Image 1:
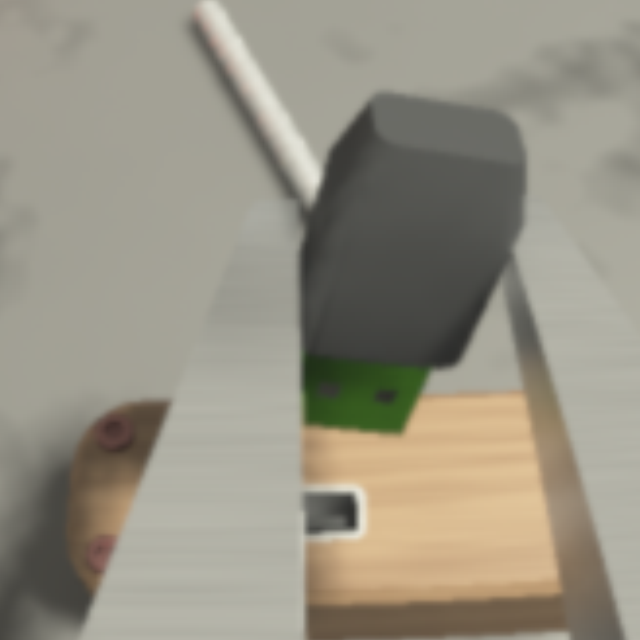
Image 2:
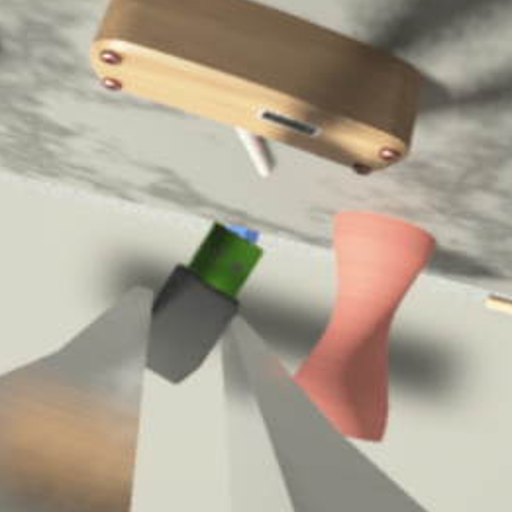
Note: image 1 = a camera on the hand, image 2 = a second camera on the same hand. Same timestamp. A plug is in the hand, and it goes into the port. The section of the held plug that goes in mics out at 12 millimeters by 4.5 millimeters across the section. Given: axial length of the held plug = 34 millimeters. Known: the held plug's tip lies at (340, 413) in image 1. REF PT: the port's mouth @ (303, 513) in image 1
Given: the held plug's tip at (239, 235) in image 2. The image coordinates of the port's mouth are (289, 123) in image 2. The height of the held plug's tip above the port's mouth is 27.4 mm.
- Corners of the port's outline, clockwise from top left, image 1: (249, 493), (357, 491), (359, 532), (249, 535)
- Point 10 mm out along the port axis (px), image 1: (302, 481)
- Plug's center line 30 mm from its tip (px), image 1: (432, 170)
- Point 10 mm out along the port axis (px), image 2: (278, 164)
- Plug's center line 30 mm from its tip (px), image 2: (165, 351)
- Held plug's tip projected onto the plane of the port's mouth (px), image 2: (273, 117)
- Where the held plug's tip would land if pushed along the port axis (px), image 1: (336, 513)

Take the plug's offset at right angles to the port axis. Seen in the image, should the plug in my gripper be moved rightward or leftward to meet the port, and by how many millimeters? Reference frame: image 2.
Rightward, 3.7 mm

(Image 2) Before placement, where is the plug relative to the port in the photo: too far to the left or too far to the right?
It's too far to the left.

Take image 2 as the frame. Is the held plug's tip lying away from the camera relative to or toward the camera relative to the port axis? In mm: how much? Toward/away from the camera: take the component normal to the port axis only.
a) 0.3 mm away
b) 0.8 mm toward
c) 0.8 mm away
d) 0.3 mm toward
b

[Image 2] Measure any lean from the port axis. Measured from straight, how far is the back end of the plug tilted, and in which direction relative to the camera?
12°, away from the camera

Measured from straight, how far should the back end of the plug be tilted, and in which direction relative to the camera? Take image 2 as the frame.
12°, toward the camera

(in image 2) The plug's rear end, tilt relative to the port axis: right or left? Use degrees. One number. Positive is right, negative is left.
-16

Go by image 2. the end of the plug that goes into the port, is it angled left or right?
right
